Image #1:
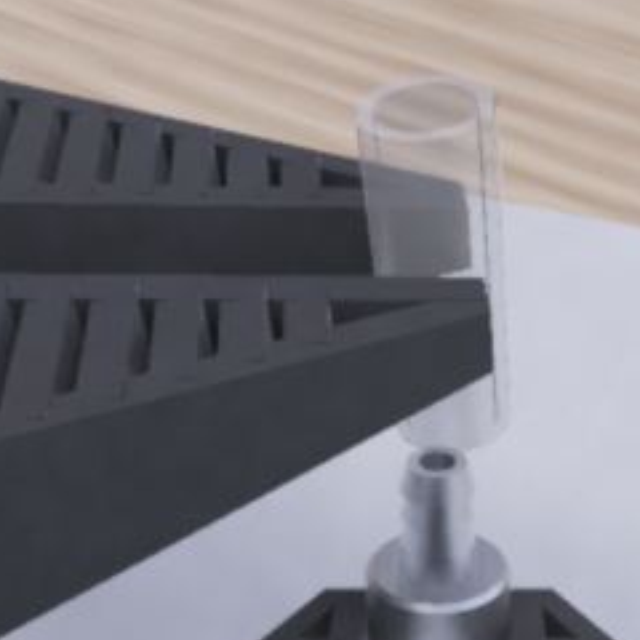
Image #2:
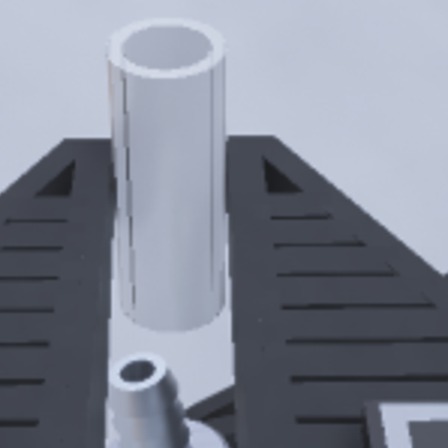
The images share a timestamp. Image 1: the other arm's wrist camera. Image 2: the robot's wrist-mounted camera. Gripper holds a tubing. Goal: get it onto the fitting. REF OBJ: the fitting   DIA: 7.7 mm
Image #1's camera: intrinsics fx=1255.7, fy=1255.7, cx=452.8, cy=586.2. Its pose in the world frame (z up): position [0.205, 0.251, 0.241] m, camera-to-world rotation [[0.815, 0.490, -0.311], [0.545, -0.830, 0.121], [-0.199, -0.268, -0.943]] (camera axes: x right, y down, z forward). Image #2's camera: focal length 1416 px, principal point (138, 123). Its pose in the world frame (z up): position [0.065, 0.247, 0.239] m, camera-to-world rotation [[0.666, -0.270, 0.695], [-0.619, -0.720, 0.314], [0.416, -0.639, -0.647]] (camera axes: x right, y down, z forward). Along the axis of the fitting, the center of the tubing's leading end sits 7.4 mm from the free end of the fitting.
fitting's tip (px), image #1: (437, 461)
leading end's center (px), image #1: (453, 417)
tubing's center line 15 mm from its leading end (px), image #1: (440, 273)
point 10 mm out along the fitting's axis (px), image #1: (436, 367)
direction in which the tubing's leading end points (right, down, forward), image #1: [0.07, 0.69, 0.72]
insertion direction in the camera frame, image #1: [0.00, 0.81, 0.59]
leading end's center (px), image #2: (172, 299)
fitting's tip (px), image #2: (137, 371)
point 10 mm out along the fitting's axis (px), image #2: (117, 292)
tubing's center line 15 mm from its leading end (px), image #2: (169, 177)
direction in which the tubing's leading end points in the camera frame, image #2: [0.03, 0.84, 0.55]
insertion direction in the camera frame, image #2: [0.20, 0.87, 0.46]
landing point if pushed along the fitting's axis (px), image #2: (185, 357)
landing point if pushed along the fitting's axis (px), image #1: (453, 487)
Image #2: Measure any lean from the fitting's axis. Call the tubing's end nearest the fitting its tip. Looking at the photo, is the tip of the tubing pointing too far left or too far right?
It's pointing too far left.
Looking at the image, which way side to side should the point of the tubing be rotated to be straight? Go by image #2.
Right
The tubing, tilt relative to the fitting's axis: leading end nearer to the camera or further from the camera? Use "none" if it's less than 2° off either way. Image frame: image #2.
further
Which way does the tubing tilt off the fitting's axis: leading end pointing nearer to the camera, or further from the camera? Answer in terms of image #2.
further
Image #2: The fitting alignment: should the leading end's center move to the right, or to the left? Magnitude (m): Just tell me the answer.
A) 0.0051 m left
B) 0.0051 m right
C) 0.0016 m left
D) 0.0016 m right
A
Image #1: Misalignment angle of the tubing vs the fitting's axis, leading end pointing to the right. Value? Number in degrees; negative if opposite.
+4
